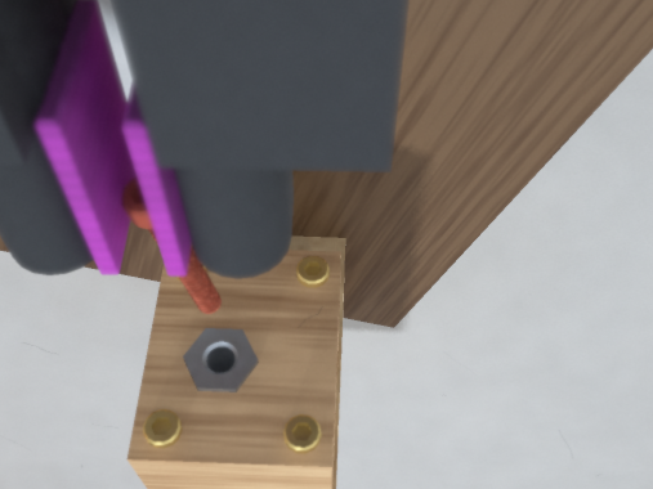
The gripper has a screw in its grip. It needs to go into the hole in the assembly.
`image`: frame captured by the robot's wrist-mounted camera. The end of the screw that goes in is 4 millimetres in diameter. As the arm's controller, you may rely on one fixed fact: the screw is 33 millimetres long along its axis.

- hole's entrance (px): (220, 358)
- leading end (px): (210, 303)
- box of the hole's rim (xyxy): [205, 345, 234, 371]

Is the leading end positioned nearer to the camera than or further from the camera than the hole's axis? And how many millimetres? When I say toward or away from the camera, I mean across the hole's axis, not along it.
nearer, 1.0 mm
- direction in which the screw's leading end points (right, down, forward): [0.10, 0.48, 0.87]
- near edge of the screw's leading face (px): (212, 313)
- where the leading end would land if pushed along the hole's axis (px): (225, 361)

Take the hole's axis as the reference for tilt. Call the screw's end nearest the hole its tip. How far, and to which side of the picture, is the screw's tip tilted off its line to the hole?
8° to the right

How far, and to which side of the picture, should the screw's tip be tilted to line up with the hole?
8° to the left
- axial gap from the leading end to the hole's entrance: 22.6 mm

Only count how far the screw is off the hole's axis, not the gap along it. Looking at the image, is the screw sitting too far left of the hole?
No
